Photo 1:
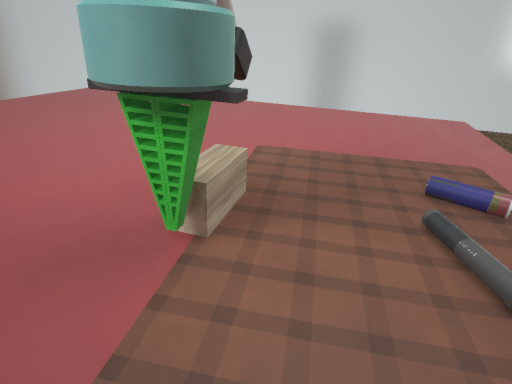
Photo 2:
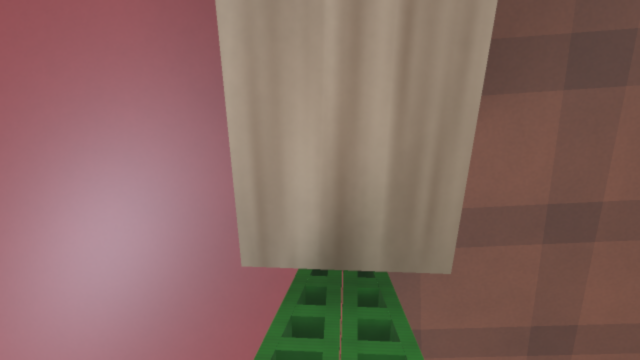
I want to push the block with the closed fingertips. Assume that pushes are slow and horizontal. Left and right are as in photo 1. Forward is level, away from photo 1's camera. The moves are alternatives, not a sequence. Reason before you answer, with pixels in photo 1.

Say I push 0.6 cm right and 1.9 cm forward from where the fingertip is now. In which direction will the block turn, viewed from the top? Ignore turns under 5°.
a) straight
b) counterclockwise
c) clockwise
Center of mass: (212, 184)
Path: (175, 226) to (189, 213)
The line of the push goes through the center of mass.
That leaves almost no lever to turn it.
Answer: a

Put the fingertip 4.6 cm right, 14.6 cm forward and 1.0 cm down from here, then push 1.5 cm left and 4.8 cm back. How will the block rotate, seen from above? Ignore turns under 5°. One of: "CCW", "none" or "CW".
Center of mass: (212, 184)
Path: (246, 168) to (229, 185)
The line of the push goes through the center of mass.
That leaves almost no lever to turn it.
Answer: none
